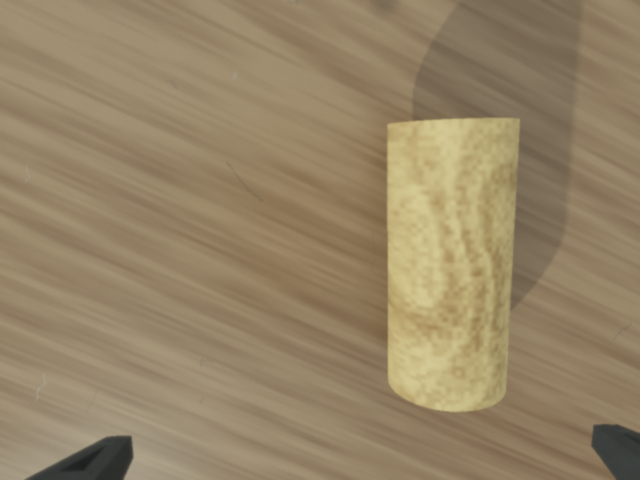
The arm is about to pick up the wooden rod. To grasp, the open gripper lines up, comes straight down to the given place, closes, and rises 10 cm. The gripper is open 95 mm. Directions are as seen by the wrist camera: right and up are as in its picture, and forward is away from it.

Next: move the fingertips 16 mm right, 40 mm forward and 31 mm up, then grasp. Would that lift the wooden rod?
Yes

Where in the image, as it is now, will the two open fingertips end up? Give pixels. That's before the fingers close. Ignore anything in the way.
[241, 277] and [565, 271]

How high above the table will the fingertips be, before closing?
19 mm
